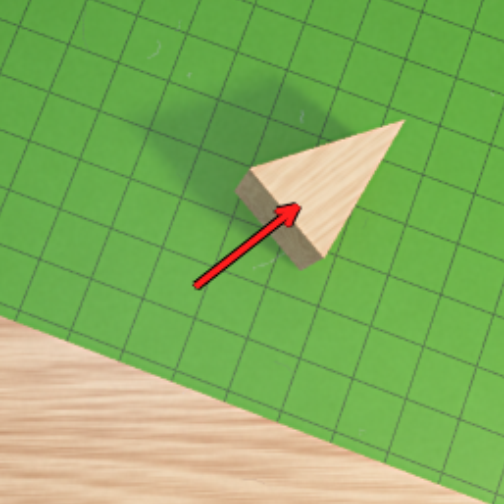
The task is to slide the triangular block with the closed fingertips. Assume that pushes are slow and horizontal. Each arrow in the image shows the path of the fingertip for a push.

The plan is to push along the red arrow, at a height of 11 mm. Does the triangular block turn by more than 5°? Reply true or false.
false
